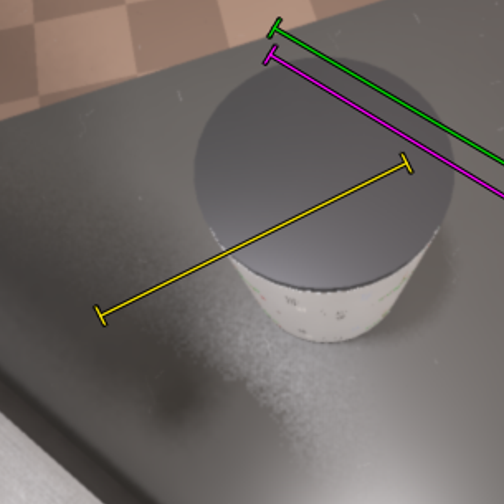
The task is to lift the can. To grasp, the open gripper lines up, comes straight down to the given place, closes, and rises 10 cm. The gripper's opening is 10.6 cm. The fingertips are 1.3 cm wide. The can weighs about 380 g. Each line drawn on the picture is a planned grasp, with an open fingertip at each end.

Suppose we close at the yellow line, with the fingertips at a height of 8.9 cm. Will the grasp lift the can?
No.
